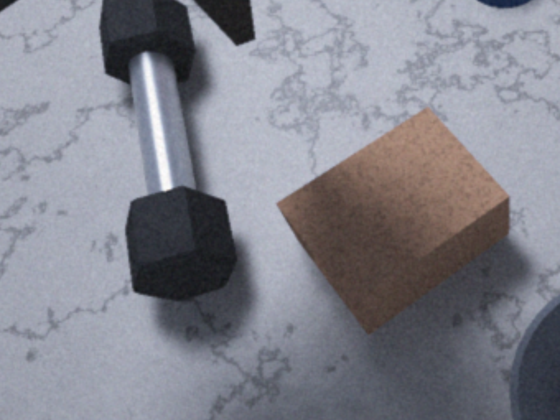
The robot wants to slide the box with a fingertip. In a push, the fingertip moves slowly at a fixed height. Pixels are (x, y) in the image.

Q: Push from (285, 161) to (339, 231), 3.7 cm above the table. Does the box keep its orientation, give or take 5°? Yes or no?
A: No
